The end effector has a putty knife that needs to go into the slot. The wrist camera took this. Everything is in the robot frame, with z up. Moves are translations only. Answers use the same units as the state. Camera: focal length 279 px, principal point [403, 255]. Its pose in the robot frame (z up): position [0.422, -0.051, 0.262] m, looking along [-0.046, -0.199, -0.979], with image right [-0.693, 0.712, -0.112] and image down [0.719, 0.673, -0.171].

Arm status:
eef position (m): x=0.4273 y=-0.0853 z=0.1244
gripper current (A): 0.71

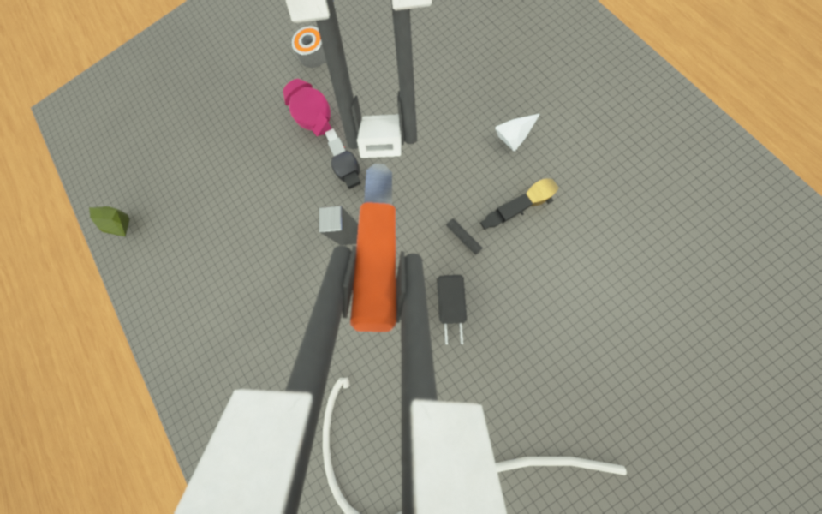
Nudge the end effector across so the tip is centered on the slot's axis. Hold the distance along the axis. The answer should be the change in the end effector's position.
x=-0.0024 y=-0.0019 z=0.0055
